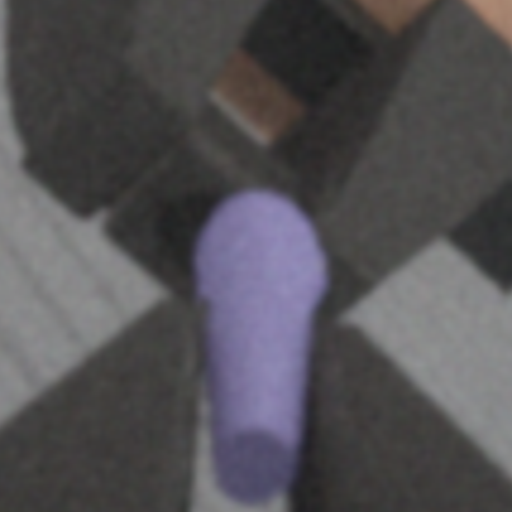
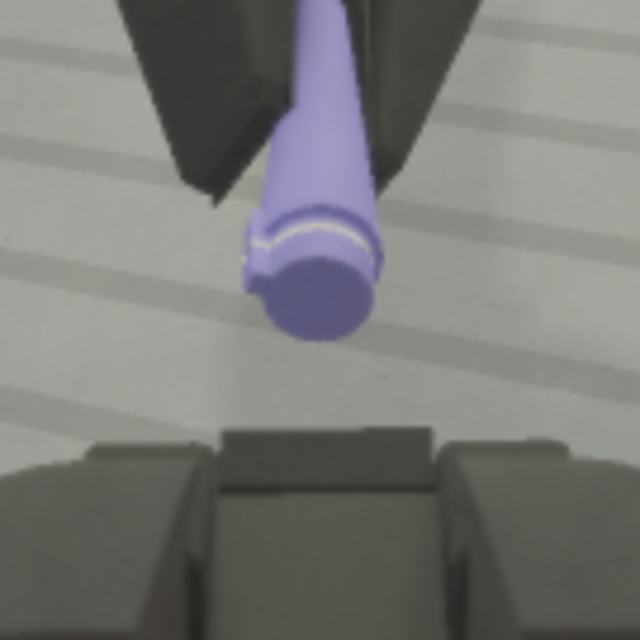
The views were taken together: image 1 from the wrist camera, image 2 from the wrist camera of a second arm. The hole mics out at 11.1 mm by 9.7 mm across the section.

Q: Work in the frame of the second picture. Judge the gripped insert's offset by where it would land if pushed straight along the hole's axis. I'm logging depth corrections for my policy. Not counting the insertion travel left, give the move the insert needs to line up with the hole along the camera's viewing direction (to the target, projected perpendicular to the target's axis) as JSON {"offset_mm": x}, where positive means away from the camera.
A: {"offset_mm": 7.6}

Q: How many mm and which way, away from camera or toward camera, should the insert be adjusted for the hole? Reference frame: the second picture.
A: 7.6 mm away from the camera.

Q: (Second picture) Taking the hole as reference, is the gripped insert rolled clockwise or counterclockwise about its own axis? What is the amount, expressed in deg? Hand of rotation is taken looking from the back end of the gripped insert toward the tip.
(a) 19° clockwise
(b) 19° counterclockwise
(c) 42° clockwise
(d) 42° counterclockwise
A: b

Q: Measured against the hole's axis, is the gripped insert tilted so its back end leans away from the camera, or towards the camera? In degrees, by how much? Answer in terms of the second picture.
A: 0°

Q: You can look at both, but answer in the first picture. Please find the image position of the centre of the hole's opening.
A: (201, 240)

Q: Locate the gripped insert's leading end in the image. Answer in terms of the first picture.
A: (257, 238)

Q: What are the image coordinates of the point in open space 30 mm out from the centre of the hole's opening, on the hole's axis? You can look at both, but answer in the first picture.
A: (188, 364)

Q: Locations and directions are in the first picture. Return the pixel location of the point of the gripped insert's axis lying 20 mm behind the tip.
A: (256, 323)

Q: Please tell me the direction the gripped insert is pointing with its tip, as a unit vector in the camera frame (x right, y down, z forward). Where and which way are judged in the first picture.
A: [-0.06, -0.32, 0.94]

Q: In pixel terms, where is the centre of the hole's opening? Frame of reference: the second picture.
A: (326, 490)

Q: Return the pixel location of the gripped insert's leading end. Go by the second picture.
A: (318, 300)

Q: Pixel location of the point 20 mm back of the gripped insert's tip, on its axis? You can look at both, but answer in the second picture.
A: (317, 159)

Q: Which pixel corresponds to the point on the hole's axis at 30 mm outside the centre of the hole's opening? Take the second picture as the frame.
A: (325, 255)

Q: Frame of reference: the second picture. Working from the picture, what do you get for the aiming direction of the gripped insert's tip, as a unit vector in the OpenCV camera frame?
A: [0.00, 0.68, -0.73]

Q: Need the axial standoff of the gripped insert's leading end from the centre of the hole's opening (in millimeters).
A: 13.7

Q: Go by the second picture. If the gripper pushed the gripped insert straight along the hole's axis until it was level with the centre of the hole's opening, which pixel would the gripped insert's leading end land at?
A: (318, 415)

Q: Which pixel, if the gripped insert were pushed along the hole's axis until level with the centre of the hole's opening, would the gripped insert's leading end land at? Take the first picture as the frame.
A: (258, 190)
